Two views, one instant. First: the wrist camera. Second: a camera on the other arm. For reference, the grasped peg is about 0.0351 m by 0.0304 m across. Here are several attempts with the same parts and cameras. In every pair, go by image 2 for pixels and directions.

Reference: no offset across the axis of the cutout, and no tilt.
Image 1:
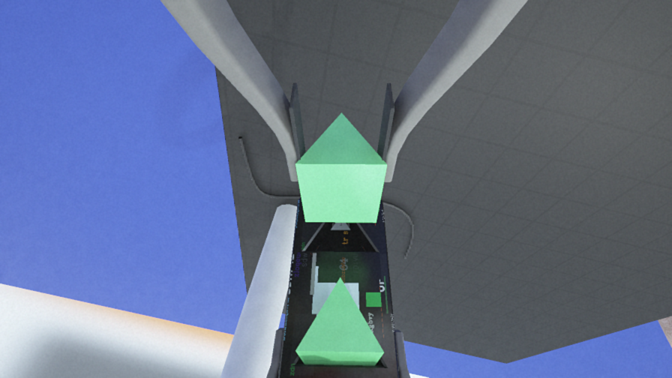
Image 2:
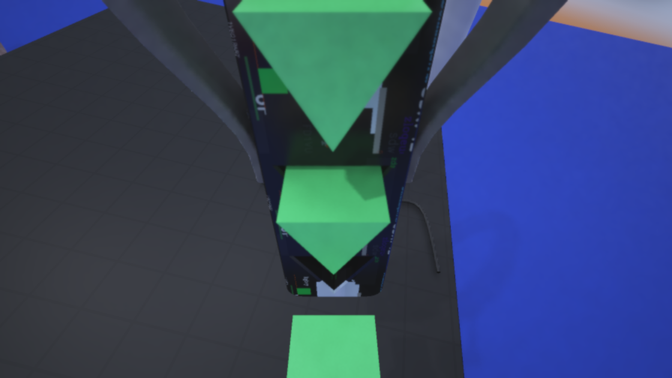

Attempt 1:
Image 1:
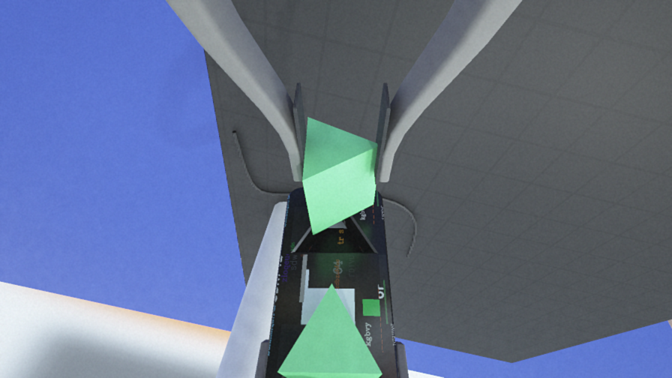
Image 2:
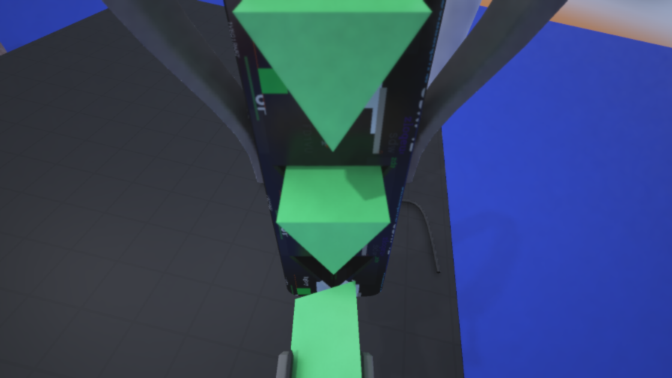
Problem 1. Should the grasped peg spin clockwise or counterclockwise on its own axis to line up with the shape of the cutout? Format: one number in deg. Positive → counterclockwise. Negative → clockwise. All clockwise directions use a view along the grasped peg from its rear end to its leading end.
-31
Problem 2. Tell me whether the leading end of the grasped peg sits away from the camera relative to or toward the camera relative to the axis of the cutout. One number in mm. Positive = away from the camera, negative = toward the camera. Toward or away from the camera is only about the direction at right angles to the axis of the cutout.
+9.4
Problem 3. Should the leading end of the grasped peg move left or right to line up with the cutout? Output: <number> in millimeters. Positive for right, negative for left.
-0.3
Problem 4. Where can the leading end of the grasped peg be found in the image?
(334, 298)
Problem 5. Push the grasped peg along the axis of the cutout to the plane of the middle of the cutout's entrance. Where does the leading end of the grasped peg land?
(334, 279)
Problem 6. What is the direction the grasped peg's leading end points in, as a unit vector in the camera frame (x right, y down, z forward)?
[-0.01, -0.70, 0.72]
